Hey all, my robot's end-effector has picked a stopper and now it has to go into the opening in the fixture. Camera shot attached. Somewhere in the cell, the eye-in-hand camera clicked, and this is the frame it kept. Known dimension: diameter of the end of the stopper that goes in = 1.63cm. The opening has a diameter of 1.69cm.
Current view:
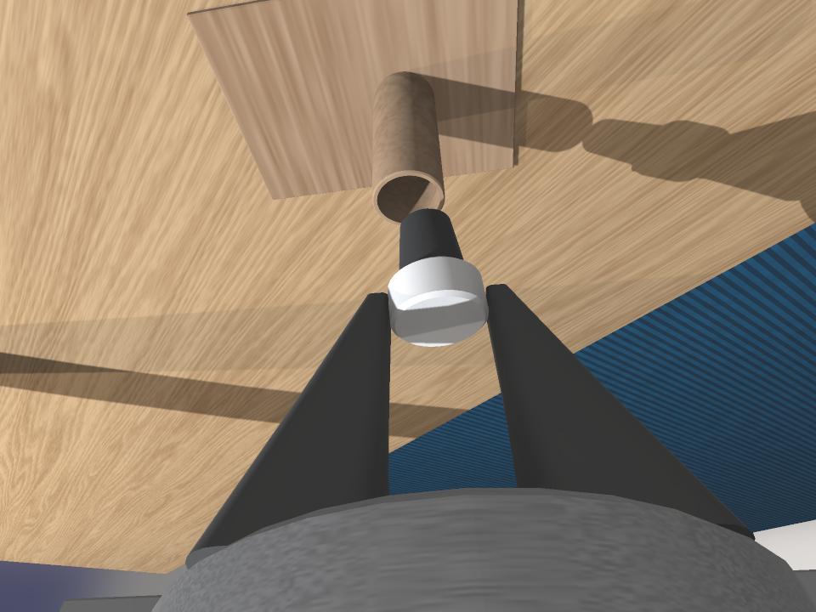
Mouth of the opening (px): (408, 200)
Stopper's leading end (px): (425, 227)
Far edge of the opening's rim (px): (410, 223)
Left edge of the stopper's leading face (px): (400, 230)
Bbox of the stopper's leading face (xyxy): [399, 208, 451, 244]
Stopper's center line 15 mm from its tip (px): (432, 272)
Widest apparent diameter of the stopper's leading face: 51 px
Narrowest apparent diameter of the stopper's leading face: 35 px
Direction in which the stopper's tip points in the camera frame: [-0.08, -0.82, 0.57]
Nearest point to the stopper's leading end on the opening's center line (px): (409, 223)
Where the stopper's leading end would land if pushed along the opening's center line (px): (424, 204)
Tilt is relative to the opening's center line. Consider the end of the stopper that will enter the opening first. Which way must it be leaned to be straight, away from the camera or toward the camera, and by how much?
Away from the camera, 2°
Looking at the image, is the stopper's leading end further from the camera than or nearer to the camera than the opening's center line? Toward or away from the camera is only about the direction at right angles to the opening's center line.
Further
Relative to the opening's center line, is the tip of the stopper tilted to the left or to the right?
Left
